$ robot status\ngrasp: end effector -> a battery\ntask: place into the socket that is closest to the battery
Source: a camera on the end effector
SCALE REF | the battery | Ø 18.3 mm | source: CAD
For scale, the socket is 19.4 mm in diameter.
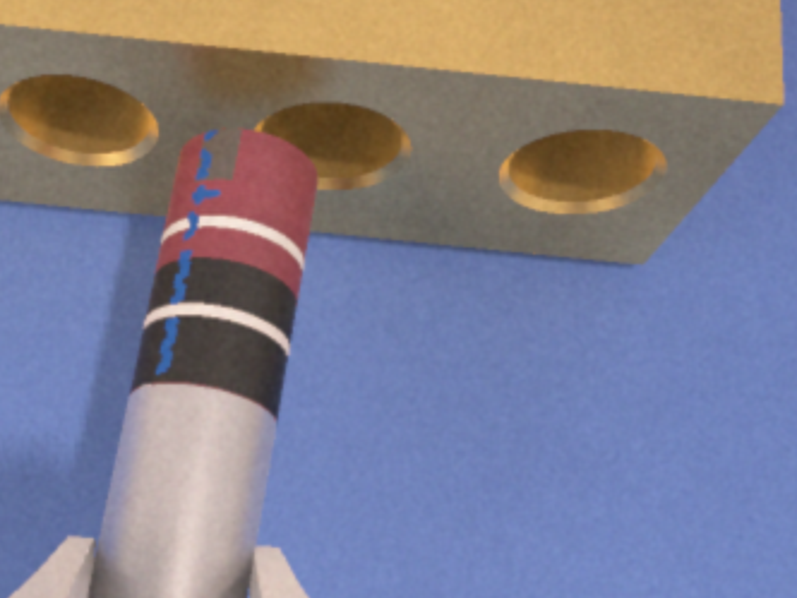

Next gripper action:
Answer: Tilt the battery's tail end 5° to the right, pivoting on its tip. Move the battery 11 mm to the right and 5 mm further from the camera. Then guide it straight in.
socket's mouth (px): (330, 148)
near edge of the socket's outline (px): (336, 107)
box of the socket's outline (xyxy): [259, 107, 401, 185]
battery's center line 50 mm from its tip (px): (179, 536)
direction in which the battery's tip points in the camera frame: [0.17, -0.95, 0.27]
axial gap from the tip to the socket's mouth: 7 mm
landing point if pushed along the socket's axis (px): (253, 120)
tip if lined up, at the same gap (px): (326, 196)
